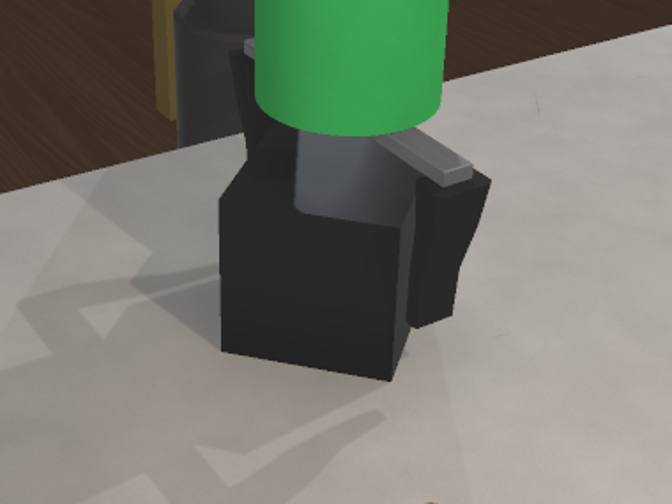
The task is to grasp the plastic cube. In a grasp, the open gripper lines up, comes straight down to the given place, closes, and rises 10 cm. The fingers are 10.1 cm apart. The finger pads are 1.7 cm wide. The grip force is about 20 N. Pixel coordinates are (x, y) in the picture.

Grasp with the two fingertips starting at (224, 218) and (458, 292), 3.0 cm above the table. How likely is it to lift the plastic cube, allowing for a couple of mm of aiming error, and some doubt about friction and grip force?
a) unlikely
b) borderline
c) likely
c
